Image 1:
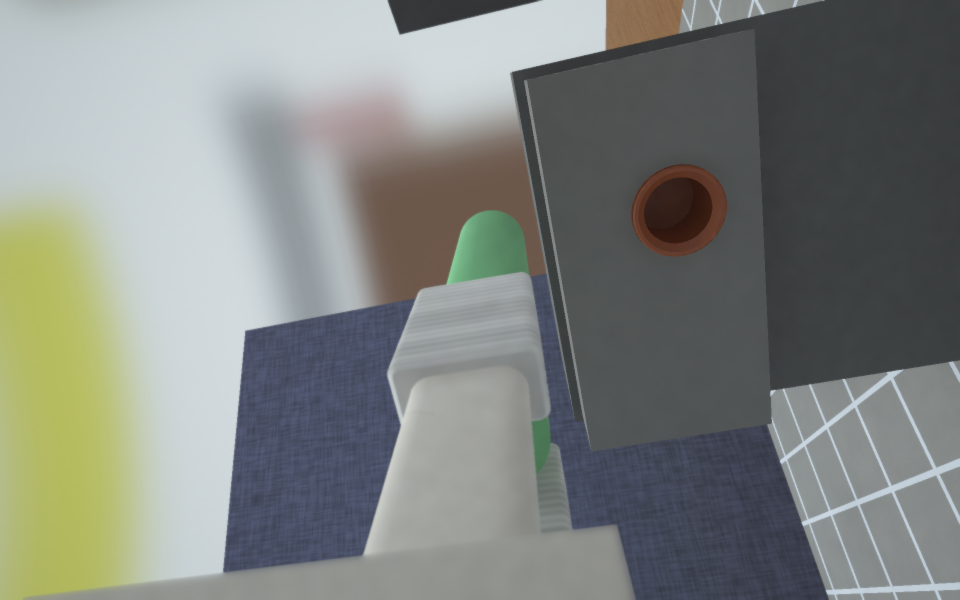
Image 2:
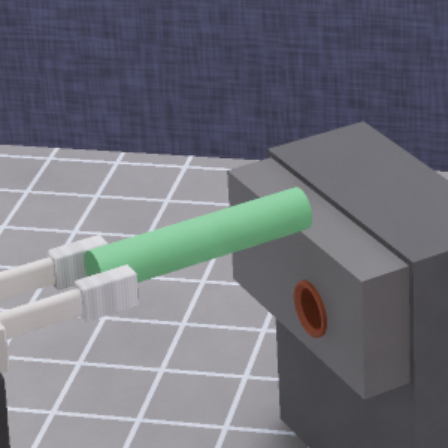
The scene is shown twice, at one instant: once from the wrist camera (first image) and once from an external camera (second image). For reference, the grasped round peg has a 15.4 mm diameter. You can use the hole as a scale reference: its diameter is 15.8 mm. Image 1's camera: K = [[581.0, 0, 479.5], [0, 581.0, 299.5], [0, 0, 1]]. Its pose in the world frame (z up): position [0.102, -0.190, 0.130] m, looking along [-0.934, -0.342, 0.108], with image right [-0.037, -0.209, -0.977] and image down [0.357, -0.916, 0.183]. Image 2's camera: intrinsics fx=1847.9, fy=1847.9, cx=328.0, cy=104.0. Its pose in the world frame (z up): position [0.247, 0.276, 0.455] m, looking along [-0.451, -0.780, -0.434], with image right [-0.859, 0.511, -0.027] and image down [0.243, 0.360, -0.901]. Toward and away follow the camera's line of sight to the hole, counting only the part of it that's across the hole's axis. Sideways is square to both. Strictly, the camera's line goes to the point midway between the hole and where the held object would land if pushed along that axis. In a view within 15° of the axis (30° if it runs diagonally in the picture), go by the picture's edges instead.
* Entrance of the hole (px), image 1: (680, 212)
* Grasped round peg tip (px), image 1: (491, 242)
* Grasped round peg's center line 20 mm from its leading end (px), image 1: (490, 268)
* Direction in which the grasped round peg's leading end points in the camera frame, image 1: [0.04, -0.36, 0.93]
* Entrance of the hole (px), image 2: (307, 310)
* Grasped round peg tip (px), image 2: (301, 208)
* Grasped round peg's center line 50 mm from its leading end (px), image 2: (174, 247)
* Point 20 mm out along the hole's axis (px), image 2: (259, 326)
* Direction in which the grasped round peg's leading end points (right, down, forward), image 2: [0.86, -0.24, 0.45]
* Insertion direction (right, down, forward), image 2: [0.86, -0.24, 0.45]
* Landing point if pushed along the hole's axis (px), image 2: (307, 206)
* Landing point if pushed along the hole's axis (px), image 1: (491, 240)
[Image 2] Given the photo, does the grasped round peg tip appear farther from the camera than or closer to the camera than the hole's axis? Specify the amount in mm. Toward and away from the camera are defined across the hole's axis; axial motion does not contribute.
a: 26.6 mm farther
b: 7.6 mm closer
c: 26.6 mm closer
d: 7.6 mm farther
c
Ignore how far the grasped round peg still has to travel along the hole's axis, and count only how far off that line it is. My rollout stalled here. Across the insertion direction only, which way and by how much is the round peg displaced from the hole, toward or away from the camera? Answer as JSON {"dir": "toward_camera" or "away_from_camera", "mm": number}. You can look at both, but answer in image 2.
{"dir": "toward_camera", "mm": 26.6}
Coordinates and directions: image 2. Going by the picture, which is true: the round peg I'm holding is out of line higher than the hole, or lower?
higher
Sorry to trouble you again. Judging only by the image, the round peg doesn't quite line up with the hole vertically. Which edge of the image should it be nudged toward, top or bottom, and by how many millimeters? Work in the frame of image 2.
Bottom, 35.4 mm
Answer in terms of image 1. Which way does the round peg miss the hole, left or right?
left
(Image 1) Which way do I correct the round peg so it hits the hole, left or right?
right
